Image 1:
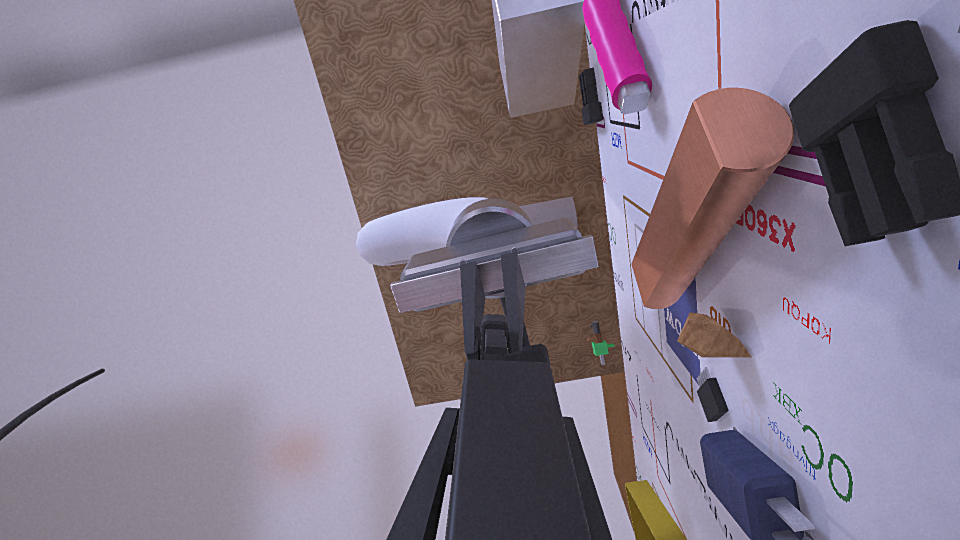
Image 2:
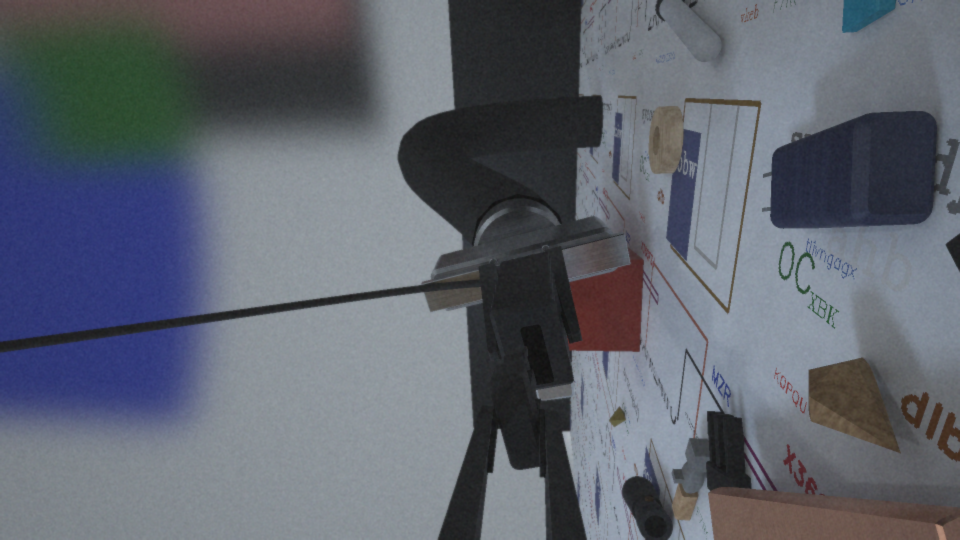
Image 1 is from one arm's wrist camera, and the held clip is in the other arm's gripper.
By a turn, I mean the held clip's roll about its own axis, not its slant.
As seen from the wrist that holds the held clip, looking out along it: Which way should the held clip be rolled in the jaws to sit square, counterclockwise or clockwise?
clockwise

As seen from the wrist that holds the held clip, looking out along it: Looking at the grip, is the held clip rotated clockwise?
no
